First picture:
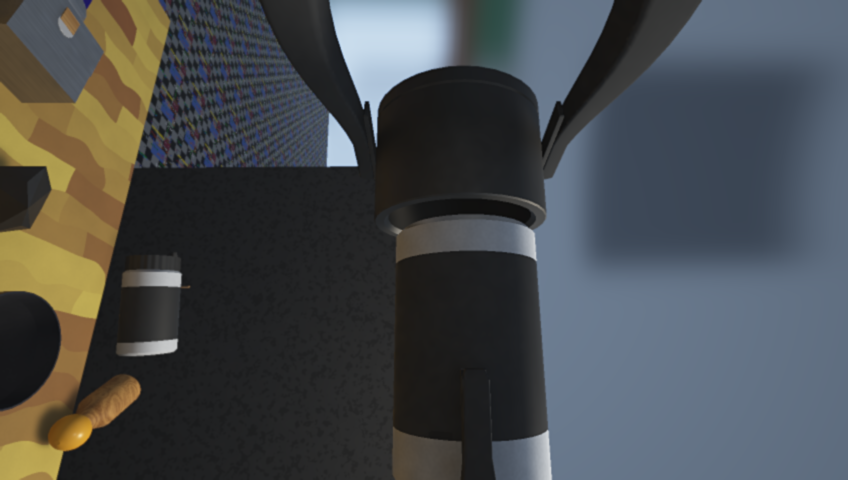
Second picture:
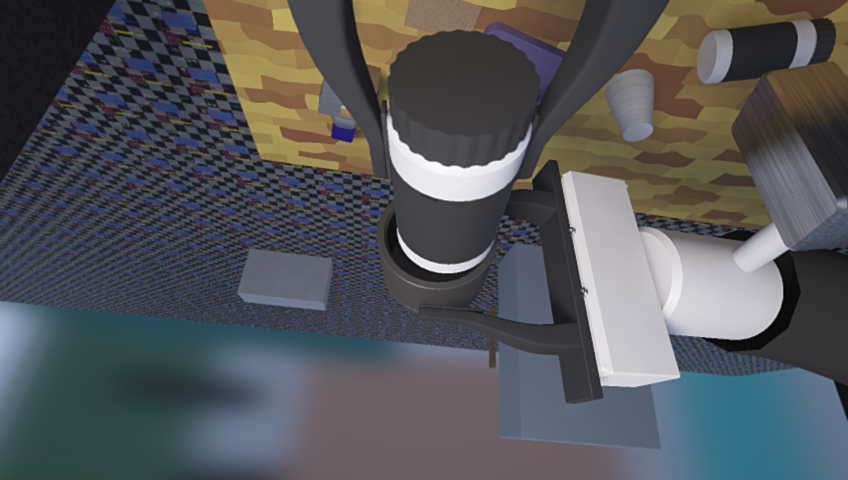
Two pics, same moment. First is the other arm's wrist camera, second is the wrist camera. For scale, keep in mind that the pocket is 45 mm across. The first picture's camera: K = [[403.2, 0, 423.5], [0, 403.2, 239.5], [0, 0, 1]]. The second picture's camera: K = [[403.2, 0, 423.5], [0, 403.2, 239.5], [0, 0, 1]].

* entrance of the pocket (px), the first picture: (458, 224)
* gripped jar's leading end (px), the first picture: (464, 233)
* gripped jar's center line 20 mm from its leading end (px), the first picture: (465, 298)
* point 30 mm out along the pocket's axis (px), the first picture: (461, 319)
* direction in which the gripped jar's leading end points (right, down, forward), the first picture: [0.00, -0.97, 0.25]
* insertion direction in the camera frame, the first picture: [0.00, -0.97, 0.25]
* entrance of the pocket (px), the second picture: (437, 232)
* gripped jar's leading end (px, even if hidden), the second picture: (445, 230)
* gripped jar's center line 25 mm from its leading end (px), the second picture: (449, 198)
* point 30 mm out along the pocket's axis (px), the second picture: (440, 193)
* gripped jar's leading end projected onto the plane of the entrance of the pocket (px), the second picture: (445, 234)
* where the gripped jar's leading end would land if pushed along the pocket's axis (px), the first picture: (463, 221)
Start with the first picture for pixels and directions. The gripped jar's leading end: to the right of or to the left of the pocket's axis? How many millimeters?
2 mm right
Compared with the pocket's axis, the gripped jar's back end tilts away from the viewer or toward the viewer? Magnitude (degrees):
0°
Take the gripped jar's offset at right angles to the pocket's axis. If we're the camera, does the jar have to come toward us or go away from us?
away from us
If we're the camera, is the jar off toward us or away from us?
toward us
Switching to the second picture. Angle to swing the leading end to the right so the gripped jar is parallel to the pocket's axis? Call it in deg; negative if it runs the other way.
0
